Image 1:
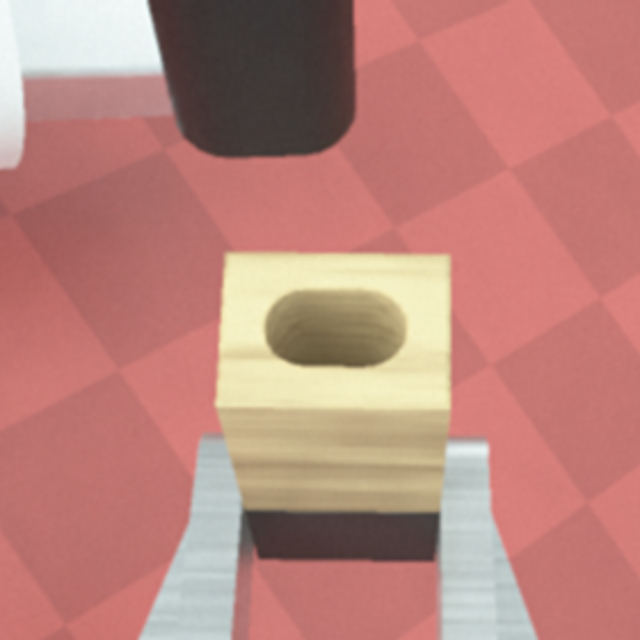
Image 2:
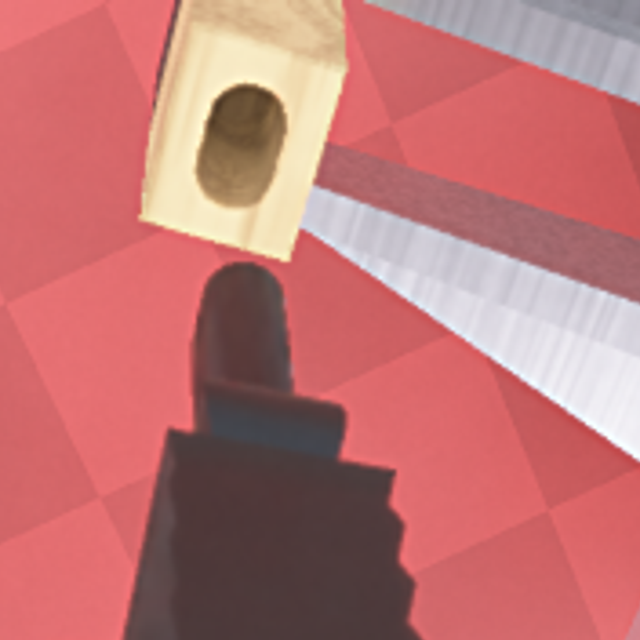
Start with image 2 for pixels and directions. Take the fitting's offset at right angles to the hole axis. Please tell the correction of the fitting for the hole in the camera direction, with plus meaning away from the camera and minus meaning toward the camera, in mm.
-3.1 mm
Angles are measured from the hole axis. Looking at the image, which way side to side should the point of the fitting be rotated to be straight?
Right
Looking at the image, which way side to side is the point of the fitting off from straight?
Left
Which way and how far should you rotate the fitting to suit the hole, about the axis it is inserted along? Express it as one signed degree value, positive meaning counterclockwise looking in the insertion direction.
-3°
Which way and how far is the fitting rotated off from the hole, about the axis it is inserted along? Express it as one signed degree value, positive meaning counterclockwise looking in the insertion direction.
+3°
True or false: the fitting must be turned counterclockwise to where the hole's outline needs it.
False
